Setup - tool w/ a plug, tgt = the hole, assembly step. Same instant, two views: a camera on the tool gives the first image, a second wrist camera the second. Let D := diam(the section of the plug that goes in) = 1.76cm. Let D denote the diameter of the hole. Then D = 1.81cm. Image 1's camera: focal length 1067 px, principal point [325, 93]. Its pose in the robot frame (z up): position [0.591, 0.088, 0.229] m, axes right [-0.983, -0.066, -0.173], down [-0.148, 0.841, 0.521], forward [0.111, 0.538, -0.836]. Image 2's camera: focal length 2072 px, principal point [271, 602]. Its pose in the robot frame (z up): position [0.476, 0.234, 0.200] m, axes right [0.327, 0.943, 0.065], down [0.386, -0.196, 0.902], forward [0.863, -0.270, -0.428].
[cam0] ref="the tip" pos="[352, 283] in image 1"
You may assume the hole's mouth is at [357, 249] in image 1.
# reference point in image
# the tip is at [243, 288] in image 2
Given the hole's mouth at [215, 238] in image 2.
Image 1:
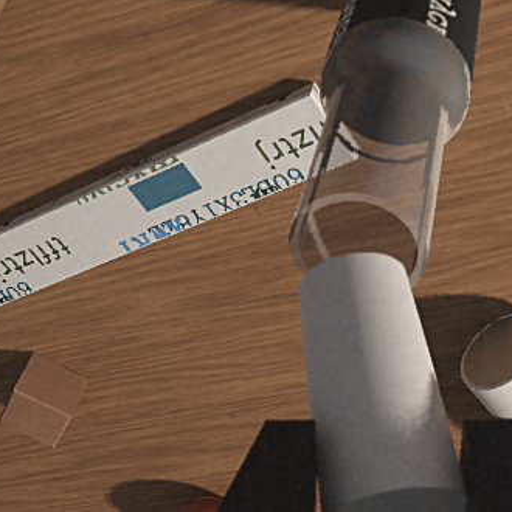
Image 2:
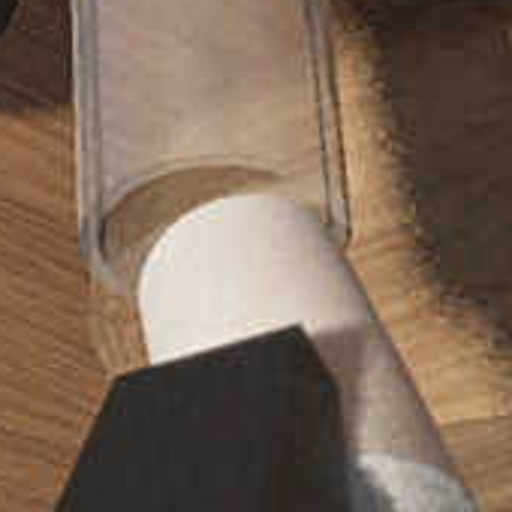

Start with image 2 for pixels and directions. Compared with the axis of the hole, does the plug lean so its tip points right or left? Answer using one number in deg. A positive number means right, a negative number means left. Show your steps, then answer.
Tip at [243, 288]
10 mm back along its center line: [270, 362]
If it were straight, that would be at [251, 403]
The difference has a component of 20.5 px right
At about 13.82 px/mm, that's 20.5 / 13.82 = 1.5 mm
Its back end leans asin(1.5 / 10) = 9° that way, so its tip points left
Answer: -9
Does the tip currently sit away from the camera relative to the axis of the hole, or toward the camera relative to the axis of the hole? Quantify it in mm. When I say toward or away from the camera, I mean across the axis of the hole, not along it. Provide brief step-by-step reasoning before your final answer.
Image 2: tip at [243, 288], hole at [215, 238]
Image 1: tip at [352, 283], hole at [357, 249]
Let g be the gap along the axis, d the offset away from image 2's camera, and s the offset to the right in image 2
s ≈ 1.9 mm
In image 2 it looks 3.8 mm out along the axis: 0.82 g + 0.58 d = 3.8
In image 1 it looks 0.4 mm across the axis (right is positive): -0.98 d - 0.22 s = 0.4
Solving: g = 5.2 mm, d = -0.8 mm
Answer: 0.8 mm toward
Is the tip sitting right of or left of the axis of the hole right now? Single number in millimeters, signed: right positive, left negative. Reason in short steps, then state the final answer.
Tip at [243, 288], hole at [215, 238]
Gap along the axis ≈ 5.3 mm
Pushed straight in, it lands at [239, 230]
Its miss has a component of 24.4 px right
Scale that way ≈ 13.08 px/mm
Offset = 24.4 / 13.08 = 1.9 mm
Answer: 1.9
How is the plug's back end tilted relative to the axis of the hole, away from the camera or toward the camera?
Toward
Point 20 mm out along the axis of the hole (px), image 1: [335, 345]
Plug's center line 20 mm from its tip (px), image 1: [376, 411]
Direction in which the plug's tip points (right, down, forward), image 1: [-0.15, -0.74, 0.66]
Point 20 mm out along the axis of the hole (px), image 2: [230, 466]
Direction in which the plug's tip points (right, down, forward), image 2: [-0.20, -0.64, 0.74]
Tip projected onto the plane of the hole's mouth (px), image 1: [357, 259]
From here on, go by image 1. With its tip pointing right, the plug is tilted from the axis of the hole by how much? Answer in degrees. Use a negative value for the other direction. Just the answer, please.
-20
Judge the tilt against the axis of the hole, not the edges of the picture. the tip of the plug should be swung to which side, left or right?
right
